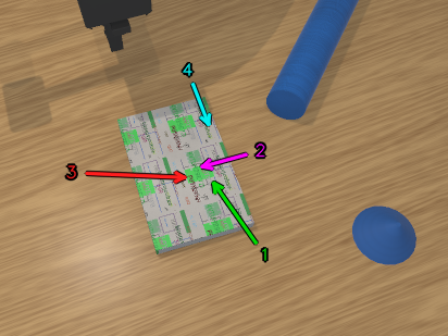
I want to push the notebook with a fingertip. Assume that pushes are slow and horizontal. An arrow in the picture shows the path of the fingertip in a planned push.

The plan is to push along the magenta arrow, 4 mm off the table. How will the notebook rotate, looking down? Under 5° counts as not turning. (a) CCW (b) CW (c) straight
c
